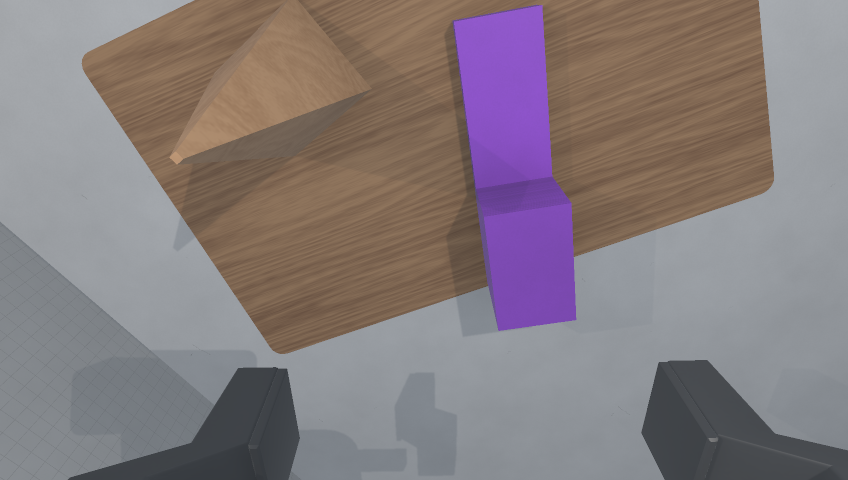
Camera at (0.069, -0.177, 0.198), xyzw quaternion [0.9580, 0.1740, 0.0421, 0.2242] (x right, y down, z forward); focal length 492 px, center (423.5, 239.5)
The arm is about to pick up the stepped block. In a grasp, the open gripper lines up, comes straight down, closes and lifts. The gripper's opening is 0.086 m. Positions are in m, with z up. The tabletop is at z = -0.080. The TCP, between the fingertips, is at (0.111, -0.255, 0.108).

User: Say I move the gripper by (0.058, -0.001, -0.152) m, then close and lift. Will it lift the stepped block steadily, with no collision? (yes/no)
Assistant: yes
